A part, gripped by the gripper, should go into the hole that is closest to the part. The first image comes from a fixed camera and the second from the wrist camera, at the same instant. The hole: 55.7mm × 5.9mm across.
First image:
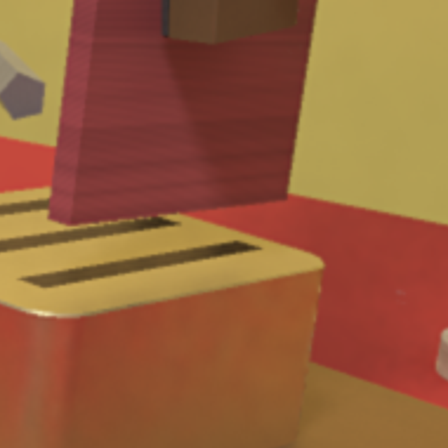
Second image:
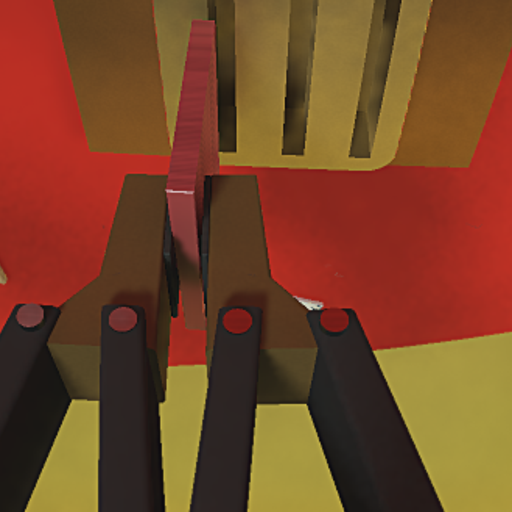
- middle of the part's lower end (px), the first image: (174, 210)
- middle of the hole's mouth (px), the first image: (147, 262)
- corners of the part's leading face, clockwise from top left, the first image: (47, 220), (265, 195), (286, 201), (69, 227)
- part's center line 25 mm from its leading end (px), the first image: (195, 53)
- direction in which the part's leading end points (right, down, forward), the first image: [-0.12, 0.95, 0.28]
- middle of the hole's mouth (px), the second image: (223, 77)
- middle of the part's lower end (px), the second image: (207, 109)
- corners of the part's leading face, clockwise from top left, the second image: (192, 18), (215, 19), (219, 180), (202, 179)
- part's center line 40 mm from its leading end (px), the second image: (190, 262)
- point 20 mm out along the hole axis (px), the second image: (216, 142)
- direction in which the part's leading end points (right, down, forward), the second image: [0.06, -0.74, 0.67]
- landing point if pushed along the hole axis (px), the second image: (211, 81)
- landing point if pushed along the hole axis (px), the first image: (166, 266)

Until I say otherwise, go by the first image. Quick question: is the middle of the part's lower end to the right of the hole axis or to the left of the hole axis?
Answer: right

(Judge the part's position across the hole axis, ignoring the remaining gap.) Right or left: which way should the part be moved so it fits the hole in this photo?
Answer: left

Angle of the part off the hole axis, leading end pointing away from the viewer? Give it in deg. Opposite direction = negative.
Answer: -1
